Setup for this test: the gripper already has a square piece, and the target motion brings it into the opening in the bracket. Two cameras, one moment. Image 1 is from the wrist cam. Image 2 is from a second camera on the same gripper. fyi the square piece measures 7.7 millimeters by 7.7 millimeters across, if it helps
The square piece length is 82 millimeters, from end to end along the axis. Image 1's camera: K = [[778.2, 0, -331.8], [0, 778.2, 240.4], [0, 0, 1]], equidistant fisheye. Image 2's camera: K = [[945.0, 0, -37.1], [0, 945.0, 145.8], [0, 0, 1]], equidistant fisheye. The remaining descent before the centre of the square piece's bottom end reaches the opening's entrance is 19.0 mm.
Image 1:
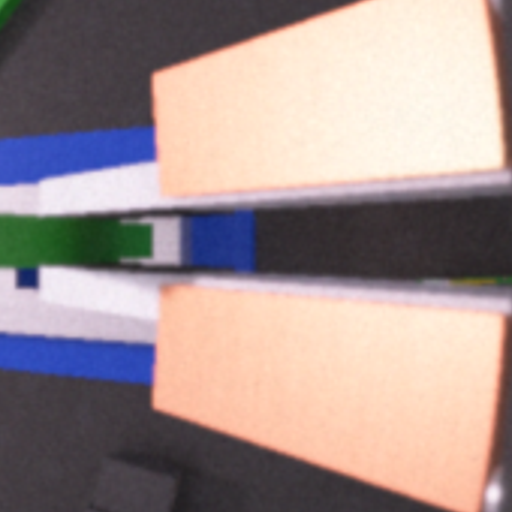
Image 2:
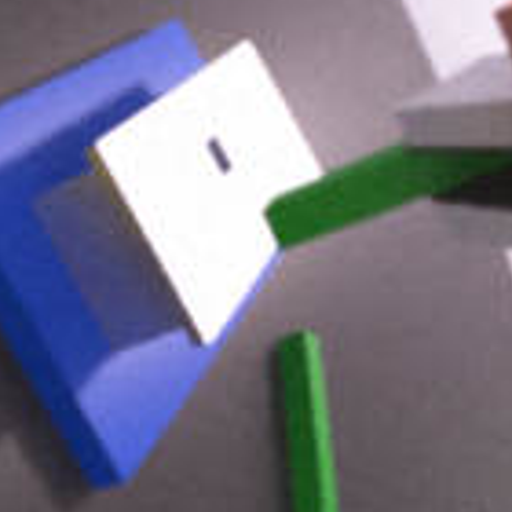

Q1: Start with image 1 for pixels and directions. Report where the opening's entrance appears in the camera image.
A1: (29, 273)

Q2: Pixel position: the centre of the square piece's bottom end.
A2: (137, 240)

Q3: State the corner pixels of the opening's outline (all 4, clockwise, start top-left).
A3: (14, 256), (43, 256), (43, 290), (15, 289)

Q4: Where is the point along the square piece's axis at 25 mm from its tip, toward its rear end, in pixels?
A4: (100, 240)

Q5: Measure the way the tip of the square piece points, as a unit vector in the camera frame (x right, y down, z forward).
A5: [0.78, 0.00, 0.62]

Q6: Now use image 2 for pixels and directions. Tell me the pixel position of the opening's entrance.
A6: (219, 155)

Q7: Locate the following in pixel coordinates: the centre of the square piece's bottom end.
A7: (274, 223)

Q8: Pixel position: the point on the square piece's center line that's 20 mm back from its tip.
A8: (382, 180)

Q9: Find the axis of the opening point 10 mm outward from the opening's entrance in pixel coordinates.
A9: (259, 135)

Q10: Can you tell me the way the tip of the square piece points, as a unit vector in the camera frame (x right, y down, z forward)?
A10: [-0.69, 0.36, 0.62]

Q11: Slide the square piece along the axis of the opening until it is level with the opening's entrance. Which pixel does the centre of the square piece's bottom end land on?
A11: (180, 264)

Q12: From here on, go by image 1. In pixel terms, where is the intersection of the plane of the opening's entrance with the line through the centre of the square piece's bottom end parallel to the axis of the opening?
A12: (161, 237)

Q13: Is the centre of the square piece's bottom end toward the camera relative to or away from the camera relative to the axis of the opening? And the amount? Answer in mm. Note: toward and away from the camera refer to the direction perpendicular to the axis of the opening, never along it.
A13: 38.5 mm toward

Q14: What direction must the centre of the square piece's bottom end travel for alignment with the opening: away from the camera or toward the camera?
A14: away

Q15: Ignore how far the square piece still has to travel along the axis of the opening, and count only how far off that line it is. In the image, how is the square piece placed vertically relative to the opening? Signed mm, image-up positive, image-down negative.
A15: +3.2 mm

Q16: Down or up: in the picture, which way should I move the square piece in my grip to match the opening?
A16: down

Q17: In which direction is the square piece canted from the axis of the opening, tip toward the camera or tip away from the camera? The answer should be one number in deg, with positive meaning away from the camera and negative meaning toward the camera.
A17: 2

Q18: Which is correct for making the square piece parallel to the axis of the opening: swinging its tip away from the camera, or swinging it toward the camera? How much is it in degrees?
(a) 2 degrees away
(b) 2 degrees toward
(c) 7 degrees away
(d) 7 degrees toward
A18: b

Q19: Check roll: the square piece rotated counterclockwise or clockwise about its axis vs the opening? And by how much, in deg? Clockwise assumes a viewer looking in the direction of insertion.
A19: Unclear from this view: probably between 10 degrees clockwise and 19 degrees counterclockwise. A closer look or another angle would help.

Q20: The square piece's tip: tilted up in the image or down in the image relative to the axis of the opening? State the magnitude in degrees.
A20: 2 degrees down

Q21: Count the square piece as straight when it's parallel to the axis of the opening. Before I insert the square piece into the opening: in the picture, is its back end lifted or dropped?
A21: Lifted
